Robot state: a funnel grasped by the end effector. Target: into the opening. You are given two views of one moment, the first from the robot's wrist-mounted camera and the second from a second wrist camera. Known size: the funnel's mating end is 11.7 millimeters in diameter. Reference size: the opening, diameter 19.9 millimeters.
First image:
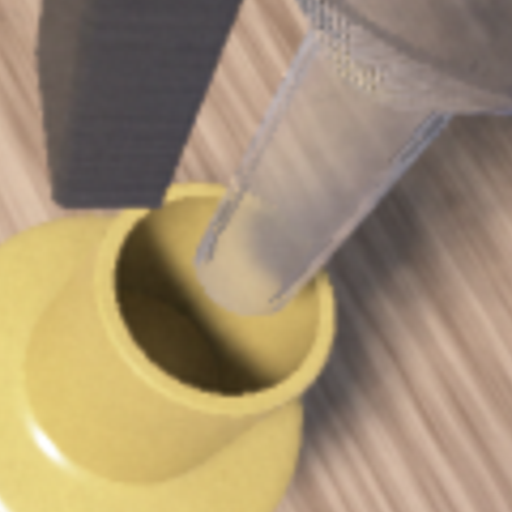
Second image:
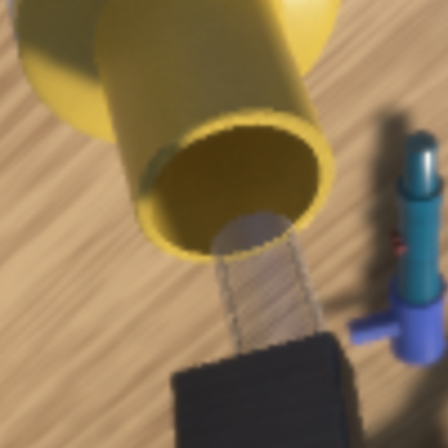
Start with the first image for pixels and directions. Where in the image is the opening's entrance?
[216, 293]
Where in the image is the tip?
[247, 267]
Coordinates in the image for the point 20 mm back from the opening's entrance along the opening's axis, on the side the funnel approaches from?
[299, 213]
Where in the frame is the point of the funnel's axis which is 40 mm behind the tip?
[408, 31]
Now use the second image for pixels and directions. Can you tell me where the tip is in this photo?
[253, 241]
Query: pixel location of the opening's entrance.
[234, 193]
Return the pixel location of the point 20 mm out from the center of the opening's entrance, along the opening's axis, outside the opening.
[277, 325]
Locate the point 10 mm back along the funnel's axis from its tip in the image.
[272, 314]
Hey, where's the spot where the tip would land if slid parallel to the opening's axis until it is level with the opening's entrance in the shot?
[237, 191]
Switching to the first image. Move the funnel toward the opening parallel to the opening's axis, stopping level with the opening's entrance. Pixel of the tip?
[217, 296]
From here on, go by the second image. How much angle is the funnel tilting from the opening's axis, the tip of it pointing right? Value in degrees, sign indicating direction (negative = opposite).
3
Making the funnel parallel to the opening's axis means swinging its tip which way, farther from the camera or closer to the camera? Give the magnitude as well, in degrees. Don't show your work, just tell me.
farther, 5 deg
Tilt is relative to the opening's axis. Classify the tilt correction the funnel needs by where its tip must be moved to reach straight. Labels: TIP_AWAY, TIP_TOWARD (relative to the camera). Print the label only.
TIP_AWAY
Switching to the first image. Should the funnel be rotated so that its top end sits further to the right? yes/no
yes
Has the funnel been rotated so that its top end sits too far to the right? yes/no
no
